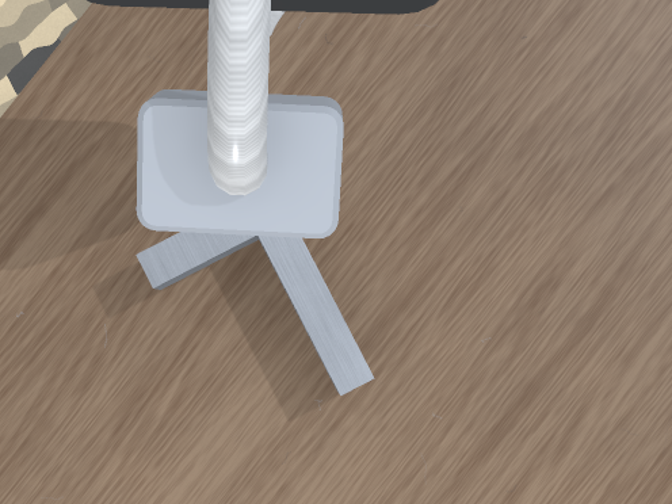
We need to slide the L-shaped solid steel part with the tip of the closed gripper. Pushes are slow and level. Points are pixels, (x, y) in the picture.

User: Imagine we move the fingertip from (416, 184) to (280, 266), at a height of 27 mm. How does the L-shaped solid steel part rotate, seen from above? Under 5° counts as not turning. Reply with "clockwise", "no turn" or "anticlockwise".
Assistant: no turn
